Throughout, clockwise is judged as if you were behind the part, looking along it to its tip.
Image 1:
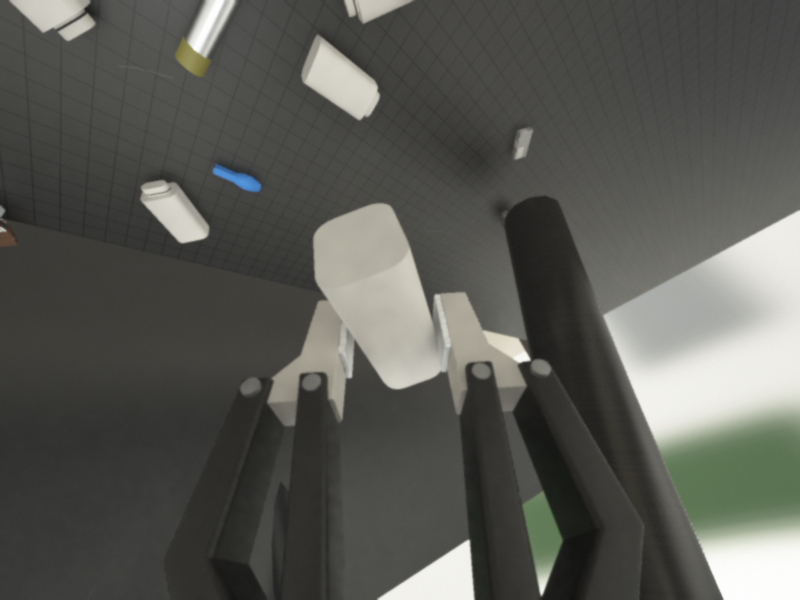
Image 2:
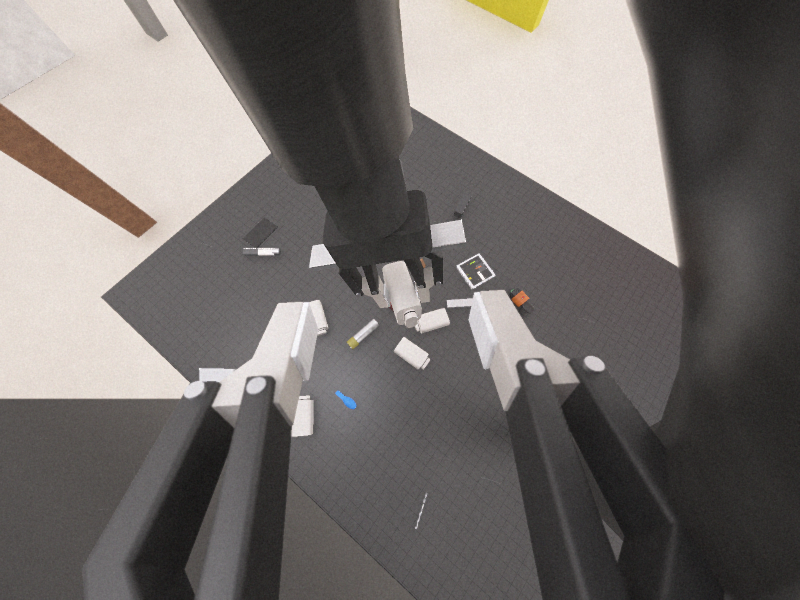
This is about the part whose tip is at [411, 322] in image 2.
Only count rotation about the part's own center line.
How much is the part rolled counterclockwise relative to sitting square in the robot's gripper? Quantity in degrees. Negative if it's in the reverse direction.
10.2
